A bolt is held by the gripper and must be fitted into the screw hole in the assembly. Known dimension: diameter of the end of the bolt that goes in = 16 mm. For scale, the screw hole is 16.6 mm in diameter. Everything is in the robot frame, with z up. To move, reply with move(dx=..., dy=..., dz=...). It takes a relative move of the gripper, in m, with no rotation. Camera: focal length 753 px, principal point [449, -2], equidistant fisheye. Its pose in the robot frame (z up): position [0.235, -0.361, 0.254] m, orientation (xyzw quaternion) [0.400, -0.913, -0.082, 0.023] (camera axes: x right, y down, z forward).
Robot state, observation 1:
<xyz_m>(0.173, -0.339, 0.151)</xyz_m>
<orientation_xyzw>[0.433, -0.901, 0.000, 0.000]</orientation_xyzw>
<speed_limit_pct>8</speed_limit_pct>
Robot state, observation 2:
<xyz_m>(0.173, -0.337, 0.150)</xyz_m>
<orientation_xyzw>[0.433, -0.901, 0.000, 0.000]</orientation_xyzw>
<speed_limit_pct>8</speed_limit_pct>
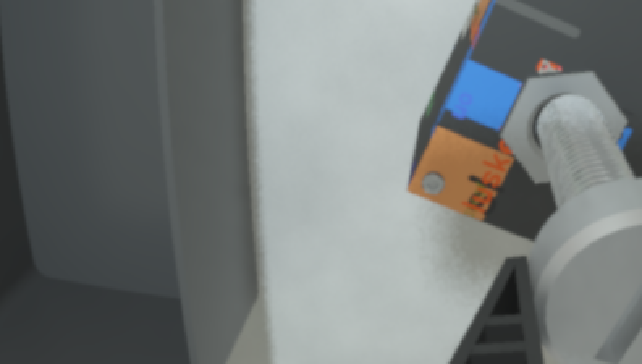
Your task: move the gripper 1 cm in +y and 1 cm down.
move(dx=0.000, dy=0.010, dz=-0.010)
